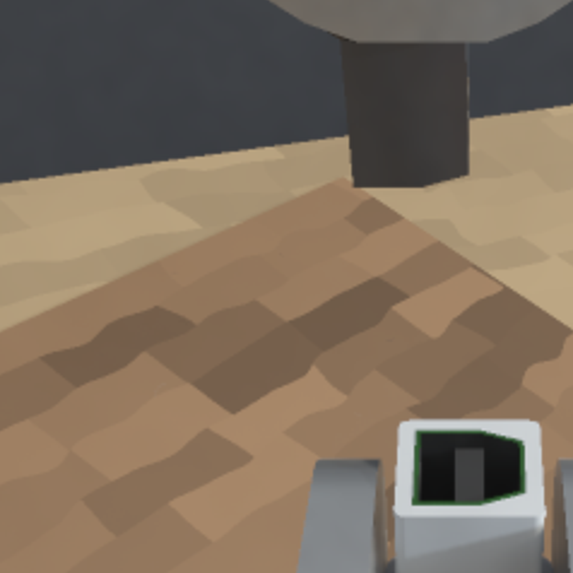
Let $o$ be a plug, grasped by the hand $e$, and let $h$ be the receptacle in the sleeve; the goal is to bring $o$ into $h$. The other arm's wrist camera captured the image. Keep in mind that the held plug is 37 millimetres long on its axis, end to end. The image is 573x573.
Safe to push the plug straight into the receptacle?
No. Tilt the plug's rear end 13° away from the camera, pivoting on its tip. Move the plug 3.7 mm right and 1.9 mm away from the camera. Then push it straight in.
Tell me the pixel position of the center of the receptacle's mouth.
(469, 466)
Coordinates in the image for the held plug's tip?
(413, 149)
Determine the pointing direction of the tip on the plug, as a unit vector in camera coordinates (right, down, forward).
[0.02, 0.69, 0.72]
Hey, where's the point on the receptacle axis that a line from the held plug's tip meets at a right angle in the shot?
(469, 136)
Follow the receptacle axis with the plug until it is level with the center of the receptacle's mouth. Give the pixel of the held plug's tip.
(420, 483)
